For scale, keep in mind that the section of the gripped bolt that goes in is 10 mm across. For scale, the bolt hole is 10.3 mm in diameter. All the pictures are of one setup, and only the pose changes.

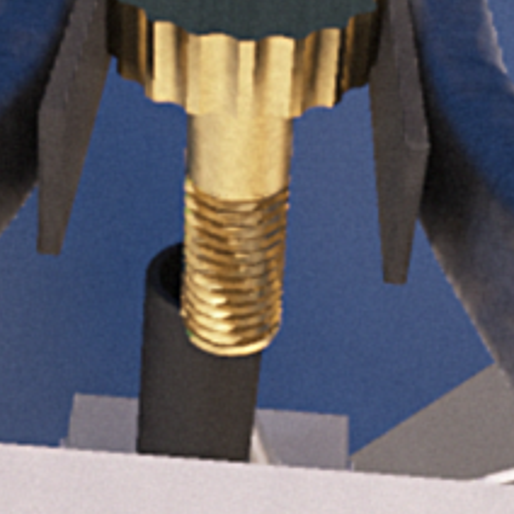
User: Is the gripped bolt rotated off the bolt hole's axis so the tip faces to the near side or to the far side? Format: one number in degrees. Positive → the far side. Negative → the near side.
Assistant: 0
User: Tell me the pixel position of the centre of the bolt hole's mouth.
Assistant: x=207, y=275

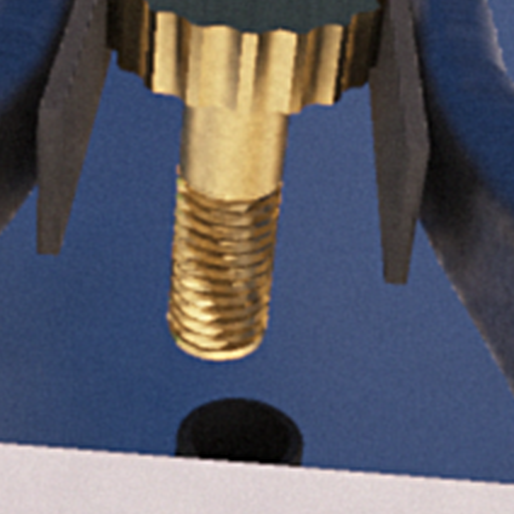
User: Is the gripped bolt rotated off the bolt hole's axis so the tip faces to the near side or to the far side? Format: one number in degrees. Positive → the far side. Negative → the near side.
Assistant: 3
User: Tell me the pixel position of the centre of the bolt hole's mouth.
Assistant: x=240, y=436

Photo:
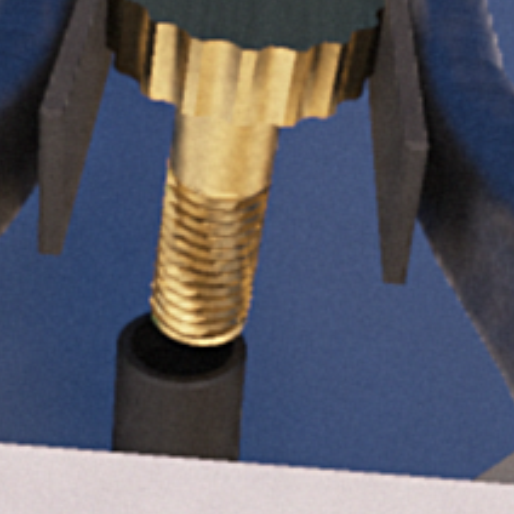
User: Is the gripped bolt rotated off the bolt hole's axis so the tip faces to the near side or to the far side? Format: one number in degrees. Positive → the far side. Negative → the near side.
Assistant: 7
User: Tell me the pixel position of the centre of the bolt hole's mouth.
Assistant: x=182, y=343

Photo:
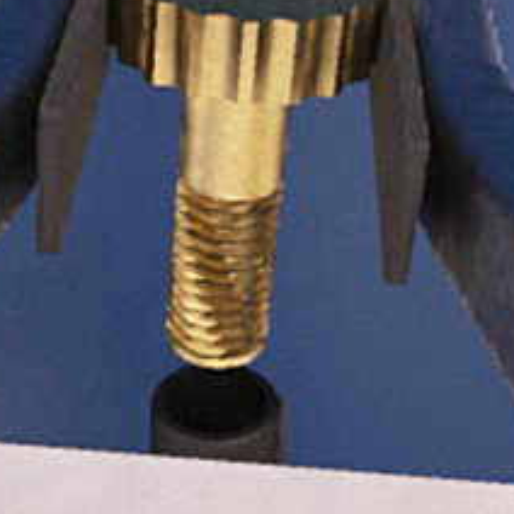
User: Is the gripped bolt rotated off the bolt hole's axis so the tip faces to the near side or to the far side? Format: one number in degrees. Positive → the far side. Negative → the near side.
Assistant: -1
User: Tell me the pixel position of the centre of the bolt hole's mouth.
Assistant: x=215, y=399

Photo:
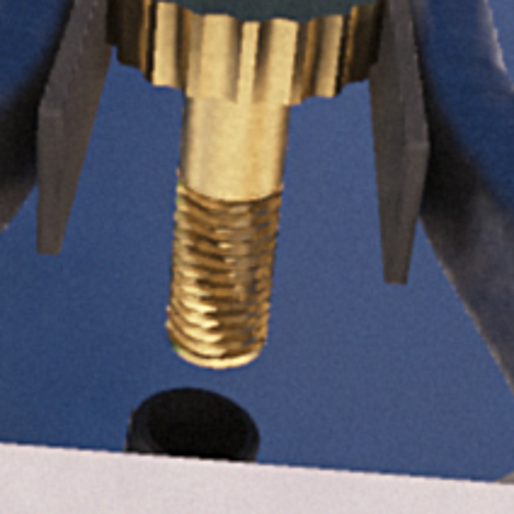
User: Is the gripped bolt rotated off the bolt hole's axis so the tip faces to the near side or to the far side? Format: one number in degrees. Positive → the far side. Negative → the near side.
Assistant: 1
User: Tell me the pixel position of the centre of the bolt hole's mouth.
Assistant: x=197, y=427

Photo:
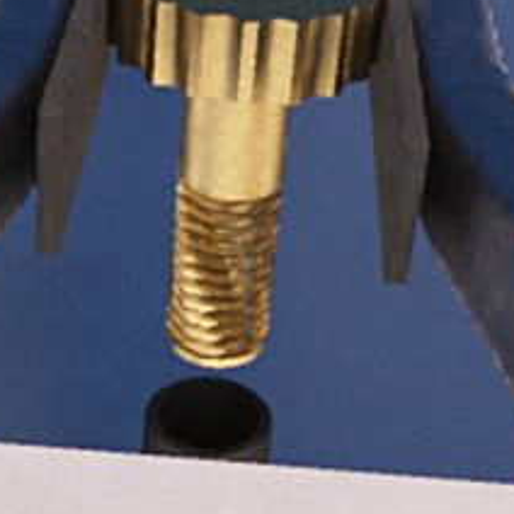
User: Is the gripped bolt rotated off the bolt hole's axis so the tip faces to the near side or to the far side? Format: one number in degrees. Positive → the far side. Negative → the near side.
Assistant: 0
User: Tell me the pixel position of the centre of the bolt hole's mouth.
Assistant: x=209, y=414

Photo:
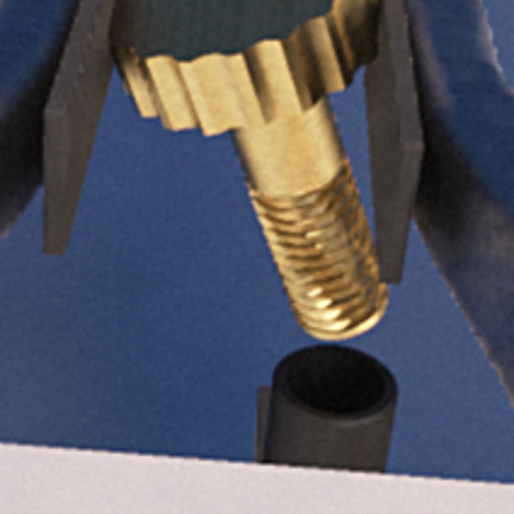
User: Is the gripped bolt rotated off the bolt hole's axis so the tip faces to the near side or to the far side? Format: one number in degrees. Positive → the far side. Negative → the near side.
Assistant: 11
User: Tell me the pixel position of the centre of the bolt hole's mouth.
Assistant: x=335, y=381

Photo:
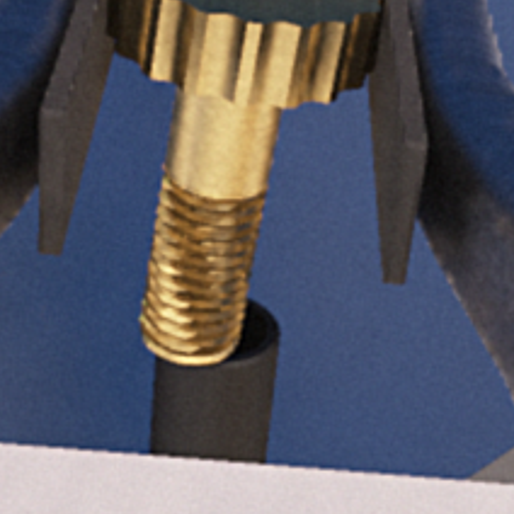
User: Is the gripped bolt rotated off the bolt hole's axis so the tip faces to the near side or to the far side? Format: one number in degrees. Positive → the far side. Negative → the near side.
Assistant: 0
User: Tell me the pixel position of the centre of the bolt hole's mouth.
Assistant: x=219, y=325
